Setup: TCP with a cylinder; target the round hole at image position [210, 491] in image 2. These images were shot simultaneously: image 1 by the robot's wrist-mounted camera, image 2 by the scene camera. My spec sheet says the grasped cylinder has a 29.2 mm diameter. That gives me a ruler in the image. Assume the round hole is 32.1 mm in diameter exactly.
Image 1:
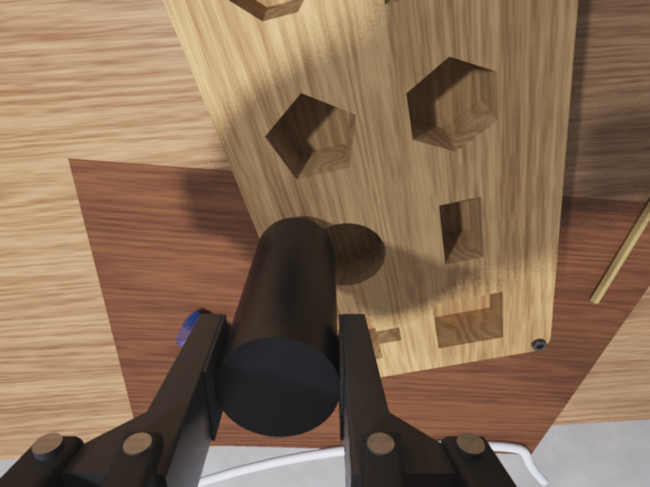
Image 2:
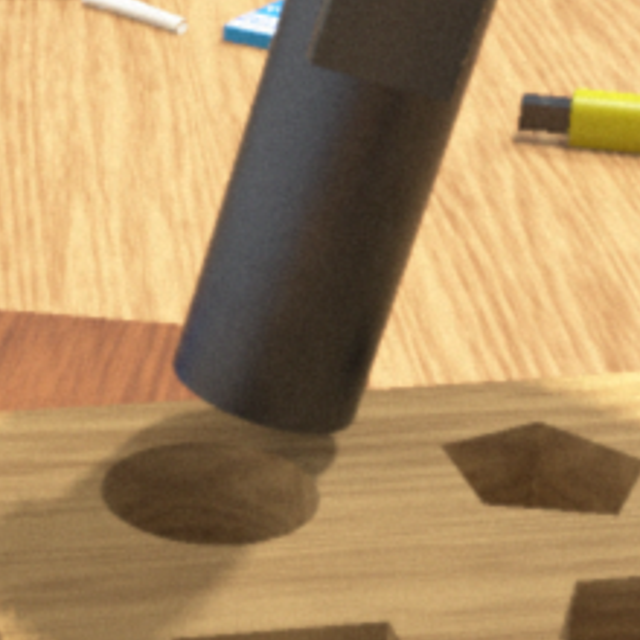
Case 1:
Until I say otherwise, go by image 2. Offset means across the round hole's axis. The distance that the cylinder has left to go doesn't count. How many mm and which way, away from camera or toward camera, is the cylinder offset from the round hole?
19.8 mm away from the camera.
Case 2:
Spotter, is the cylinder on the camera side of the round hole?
No
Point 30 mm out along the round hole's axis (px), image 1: x=350, y=309
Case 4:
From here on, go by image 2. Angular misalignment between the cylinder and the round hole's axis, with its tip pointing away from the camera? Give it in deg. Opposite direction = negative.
-2.2
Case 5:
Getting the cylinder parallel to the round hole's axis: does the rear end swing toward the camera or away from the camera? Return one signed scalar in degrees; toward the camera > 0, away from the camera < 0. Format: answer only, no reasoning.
2.2
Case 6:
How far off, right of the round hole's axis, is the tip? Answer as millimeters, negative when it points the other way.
7.1
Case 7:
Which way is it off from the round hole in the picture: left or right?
Right
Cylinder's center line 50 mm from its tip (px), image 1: x=285, y=329
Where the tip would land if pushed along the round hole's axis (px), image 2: x=261, y=434
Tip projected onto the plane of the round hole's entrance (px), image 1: x=296, y=240
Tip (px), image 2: x=263, y=387
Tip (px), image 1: x=295, y=253
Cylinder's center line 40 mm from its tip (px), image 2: x=341, y=147
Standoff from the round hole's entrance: 7.9 mm
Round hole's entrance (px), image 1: x=345, y=256
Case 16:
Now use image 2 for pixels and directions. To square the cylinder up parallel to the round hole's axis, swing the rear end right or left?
Left
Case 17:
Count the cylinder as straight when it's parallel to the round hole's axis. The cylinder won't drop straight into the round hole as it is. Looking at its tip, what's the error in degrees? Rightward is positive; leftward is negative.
-13.6°
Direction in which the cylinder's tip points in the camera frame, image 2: [-0.26, 0.91, 0.33]
